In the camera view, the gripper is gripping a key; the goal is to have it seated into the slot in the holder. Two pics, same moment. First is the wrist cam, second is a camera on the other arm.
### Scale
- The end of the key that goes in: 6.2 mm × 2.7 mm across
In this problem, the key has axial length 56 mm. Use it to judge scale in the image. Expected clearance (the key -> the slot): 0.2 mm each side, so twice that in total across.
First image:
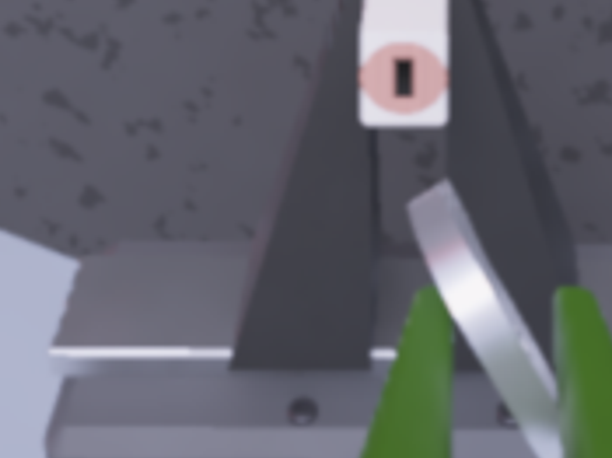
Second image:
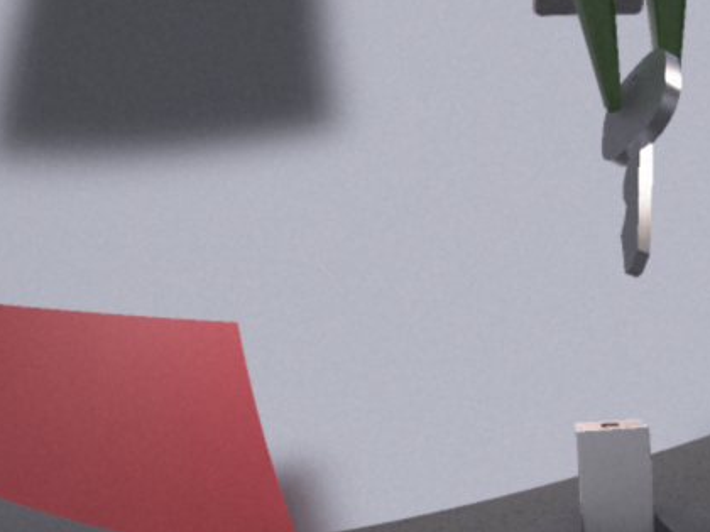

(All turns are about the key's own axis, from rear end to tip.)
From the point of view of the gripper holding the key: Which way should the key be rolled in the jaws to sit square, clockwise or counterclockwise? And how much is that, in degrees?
Clockwise, 30°

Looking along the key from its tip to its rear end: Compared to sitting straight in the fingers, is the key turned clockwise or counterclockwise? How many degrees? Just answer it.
Clockwise, 30°
